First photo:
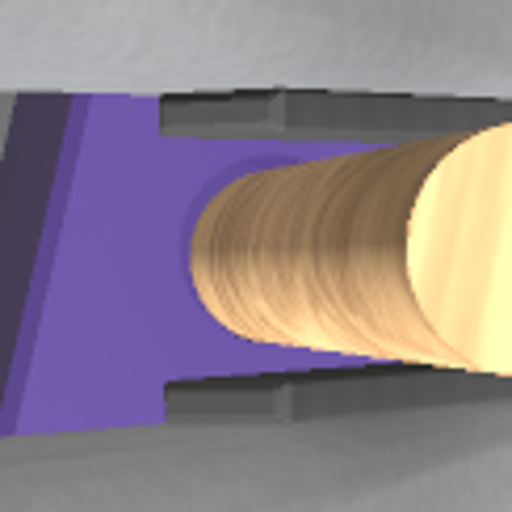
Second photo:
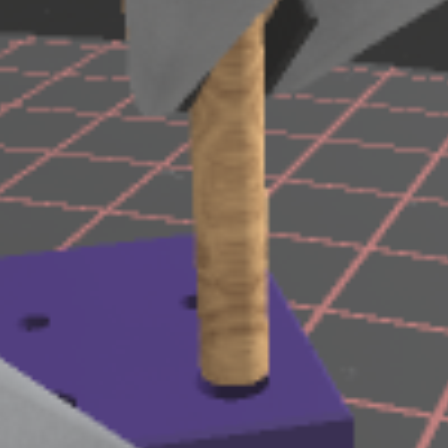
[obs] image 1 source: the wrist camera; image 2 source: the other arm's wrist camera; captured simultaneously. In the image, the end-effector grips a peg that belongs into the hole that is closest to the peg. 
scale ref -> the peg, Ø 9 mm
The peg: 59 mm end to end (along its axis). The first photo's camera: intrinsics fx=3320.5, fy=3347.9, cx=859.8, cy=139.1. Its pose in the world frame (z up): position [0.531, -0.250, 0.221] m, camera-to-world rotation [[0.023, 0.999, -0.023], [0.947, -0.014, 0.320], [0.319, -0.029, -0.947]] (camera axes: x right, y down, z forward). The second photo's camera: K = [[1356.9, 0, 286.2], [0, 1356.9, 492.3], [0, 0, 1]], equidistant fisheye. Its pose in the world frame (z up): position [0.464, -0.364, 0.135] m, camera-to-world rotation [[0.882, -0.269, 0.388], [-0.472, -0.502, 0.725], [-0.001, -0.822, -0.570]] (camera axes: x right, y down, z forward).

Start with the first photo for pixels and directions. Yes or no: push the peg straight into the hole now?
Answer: Yes. It's lined up and straight, so guide it straight in.
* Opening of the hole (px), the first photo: (273, 248)
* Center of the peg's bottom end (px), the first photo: (277, 255)
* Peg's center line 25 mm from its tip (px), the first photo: (361, 253)
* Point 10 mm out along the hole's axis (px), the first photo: (304, 248)
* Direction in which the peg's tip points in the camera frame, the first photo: [-0.32, 0.04, 0.95]
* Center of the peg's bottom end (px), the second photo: (234, 368)
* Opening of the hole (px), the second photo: (231, 381)
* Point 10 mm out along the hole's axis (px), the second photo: (230, 314)
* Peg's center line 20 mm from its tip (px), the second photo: (230, 230)
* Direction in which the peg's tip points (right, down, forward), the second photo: [0.01, 0.82, 0.57]
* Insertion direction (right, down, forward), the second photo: [0.00, 0.82, 0.57]
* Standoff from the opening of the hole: 1.8 mm
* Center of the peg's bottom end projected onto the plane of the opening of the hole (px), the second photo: (234, 380)
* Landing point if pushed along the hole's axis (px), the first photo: (271, 255)
